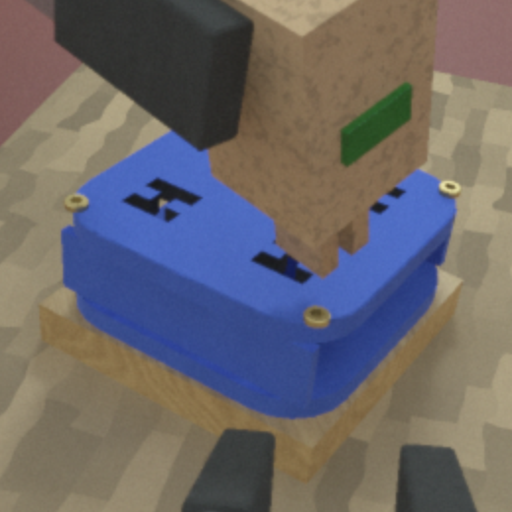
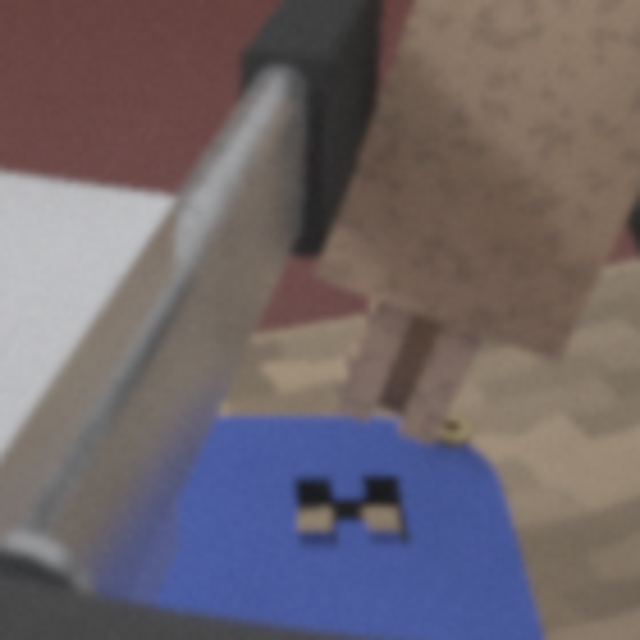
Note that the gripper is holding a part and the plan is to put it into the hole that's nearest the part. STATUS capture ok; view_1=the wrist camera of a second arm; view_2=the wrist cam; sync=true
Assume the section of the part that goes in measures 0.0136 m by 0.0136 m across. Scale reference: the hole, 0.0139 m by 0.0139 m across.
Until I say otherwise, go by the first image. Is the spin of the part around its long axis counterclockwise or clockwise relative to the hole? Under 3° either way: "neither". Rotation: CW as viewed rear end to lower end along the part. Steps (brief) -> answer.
Across its lower end, its midline runs from (300, 263) to (344, 228)
Matched to the hole, that would run from (306, 266) to (338, 225)
So it's rolled about 13° clockwise
Answer: clockwise
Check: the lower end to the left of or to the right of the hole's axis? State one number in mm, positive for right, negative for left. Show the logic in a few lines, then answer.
Lower end at (322, 245), hole at (292, 258)
Gap along the axis ≈ 10.7 mm
Pushed straight in, it lands at (316, 286)
Its miss has a component of 27.5 px right
Scale that way ≈ 4.56 px/mm
Offset = 27.5 / 4.56 = 6.0 mm
Answer: 6.0
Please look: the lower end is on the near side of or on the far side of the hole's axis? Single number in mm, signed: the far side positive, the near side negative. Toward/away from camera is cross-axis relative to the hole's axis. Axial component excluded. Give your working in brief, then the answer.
The first image: lower end at (322, 245), hole at (292, 258)
The second image: lower end at (389, 402), hole at (350, 509)
Let g be the gap along the axis, d the offset away from the first image's camera, and s the offset to the right in the first image
s ≈ 6.0 mm
In the first image it looks 3.3 mm out along the axis: 0.81 g + 0.58 d - 0.01 s = 3.3
In the second image it looks 14.7 mm out along the axis: 0.75 g - 0.36 d + 0.55 s = 14.7
Solving: g = 10.8 mm, d = -9.2 mm
Answer: -9.2
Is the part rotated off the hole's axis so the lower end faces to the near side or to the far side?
far side
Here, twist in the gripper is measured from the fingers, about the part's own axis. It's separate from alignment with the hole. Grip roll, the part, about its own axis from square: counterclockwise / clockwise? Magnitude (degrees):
0°
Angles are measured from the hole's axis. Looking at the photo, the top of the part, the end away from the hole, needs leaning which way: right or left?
right
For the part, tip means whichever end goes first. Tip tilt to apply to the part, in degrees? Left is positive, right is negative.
+8°
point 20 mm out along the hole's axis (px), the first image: (302, 181)
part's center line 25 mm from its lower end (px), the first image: (318, 158)
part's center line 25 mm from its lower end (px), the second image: (454, 248)
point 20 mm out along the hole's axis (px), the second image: (355, 389)
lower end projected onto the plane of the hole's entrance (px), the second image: (385, 463)
